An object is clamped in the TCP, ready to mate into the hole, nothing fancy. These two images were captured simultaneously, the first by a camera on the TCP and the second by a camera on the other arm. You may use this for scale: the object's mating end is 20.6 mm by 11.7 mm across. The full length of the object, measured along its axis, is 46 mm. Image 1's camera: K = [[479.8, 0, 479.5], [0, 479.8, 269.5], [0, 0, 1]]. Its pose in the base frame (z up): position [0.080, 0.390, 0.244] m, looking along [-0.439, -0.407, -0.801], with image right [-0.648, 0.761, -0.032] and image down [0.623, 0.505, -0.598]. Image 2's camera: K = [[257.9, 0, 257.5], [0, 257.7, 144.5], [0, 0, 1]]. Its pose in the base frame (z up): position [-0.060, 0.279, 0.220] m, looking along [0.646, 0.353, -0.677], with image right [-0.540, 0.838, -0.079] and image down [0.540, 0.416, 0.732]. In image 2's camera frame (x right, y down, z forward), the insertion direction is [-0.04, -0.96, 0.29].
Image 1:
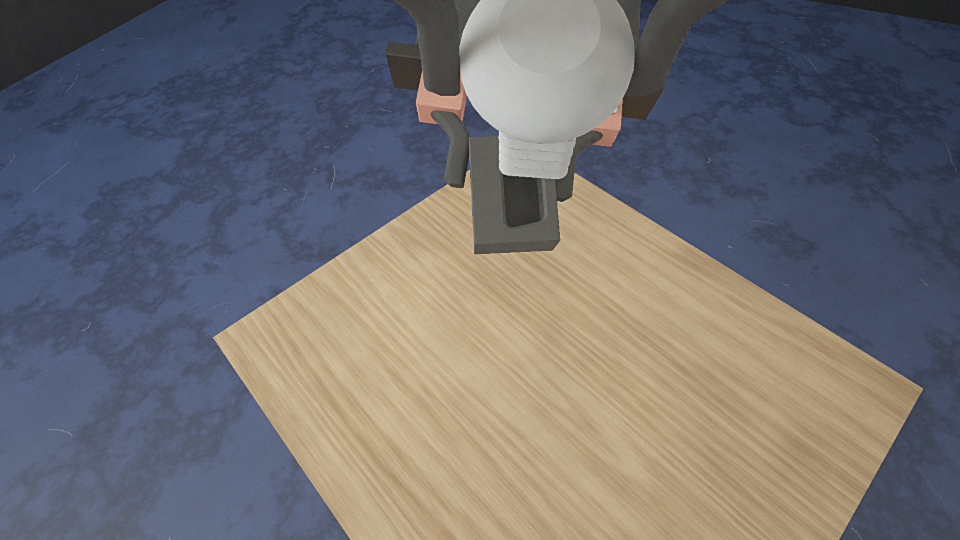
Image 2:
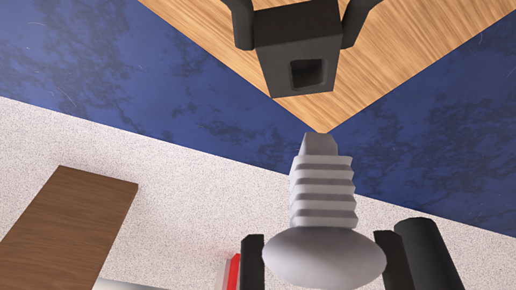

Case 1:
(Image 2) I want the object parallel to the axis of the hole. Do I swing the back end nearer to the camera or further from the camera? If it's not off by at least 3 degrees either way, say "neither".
Further

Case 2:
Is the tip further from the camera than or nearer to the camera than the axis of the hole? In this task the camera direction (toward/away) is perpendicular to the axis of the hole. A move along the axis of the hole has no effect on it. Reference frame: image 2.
Nearer

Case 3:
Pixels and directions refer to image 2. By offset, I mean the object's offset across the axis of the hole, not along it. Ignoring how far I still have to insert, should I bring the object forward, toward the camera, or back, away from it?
I should bring it back.

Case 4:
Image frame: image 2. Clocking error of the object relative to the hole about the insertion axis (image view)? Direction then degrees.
CW 9 deg

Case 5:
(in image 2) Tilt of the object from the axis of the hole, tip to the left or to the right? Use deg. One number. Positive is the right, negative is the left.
3

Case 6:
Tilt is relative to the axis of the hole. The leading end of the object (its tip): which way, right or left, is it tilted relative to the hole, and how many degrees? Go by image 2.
Right, 3°
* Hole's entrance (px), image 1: [523, 194]
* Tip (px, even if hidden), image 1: [534, 149]
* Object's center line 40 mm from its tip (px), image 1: [546, 49]
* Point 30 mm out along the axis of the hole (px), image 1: [535, 159]
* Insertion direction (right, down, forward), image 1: [-0.02, 0.17, 0.98]
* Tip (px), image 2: [315, 141]
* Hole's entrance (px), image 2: [308, 75]
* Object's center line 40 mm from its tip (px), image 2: [320, 261]
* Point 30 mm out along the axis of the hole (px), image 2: [315, 145]
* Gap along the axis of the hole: 29.2 mm
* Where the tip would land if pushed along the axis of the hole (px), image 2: [307, 71]
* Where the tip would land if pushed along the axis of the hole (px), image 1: [523, 185]

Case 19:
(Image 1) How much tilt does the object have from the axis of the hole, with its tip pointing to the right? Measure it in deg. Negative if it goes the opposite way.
5

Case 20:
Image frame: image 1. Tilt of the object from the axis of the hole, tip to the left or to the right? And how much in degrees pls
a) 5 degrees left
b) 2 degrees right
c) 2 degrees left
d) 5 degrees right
d
